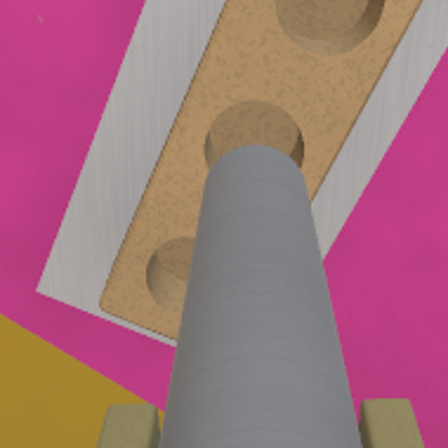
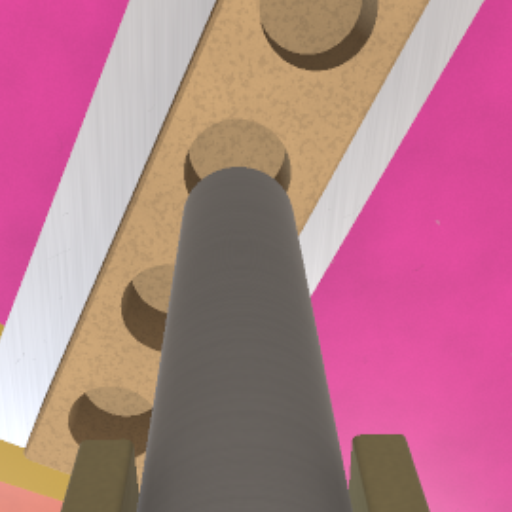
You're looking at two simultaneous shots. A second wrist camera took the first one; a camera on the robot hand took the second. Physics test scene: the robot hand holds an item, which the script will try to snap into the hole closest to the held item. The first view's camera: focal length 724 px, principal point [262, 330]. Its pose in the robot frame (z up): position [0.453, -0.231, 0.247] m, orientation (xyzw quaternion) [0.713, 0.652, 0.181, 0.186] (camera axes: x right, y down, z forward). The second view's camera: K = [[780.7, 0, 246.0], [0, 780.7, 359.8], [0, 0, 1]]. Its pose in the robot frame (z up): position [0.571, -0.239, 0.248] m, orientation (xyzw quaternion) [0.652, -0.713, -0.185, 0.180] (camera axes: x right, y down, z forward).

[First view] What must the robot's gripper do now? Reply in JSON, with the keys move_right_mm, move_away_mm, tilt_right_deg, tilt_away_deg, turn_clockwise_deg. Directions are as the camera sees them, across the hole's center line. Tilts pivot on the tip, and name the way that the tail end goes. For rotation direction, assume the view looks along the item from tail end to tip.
{"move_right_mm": 0.0, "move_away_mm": -0.1, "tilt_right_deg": 0, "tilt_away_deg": 1, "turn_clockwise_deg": 0}
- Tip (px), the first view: [255, 196]
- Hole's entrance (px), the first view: [254, 151]
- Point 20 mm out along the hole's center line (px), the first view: [254, 173]
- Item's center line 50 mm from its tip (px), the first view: [256, 288]
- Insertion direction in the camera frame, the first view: [-0.02, -0.50, 0.87]
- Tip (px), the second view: [238, 221]
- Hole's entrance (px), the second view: [237, 173]
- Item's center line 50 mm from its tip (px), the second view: [240, 327]
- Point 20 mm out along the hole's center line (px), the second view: [237, 197]
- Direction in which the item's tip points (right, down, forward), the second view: [-0.02, -0.51, 0.86]
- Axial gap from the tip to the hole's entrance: 37.1 mm
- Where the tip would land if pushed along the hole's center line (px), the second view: [237, 173]
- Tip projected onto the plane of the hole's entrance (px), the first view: [254, 151]
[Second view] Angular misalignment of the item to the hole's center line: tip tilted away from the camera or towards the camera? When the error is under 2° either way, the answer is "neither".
neither
